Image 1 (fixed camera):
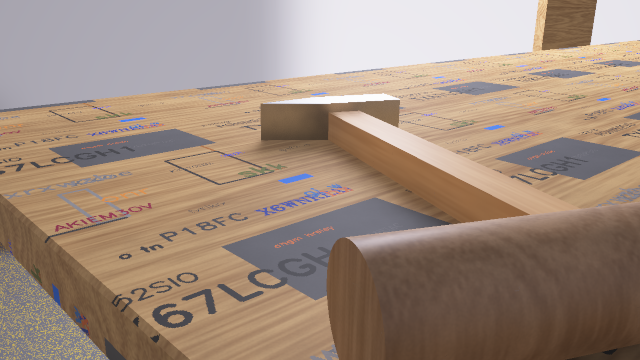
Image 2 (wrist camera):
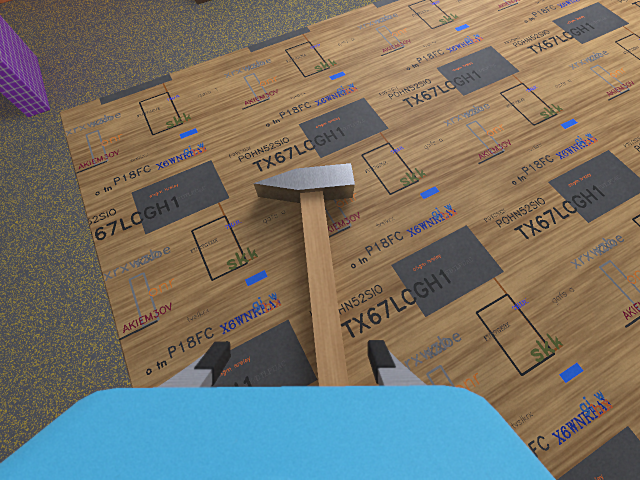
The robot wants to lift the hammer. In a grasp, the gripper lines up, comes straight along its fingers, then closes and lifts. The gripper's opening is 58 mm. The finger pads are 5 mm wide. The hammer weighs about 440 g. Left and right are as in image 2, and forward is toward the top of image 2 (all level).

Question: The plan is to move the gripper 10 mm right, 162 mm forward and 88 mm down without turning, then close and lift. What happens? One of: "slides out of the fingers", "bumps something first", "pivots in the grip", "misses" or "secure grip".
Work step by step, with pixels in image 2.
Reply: Open fingertips: (289, 164) and (355, 164)
Their height above the table: 60 mm
Way in: clear.
Between the pads: nothing. They close 39 mm short of it.
Answer: misses

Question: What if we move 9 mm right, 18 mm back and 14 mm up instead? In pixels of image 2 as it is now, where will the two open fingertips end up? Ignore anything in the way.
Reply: (241, 398) and (401, 396)

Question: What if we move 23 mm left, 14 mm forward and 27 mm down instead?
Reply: (202, 326) and (314, 325)

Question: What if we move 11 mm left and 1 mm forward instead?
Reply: (206, 346) and (342, 345)

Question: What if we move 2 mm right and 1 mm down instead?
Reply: (236, 349) and (372, 348)

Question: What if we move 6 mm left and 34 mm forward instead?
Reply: (225, 273) and (349, 272)

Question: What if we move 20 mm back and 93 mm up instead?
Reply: (31, 442) and (465, 439)

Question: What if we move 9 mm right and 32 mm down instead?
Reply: (264, 355) and (376, 354)

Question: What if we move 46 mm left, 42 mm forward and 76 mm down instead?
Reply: (200, 295) and (284, 294)
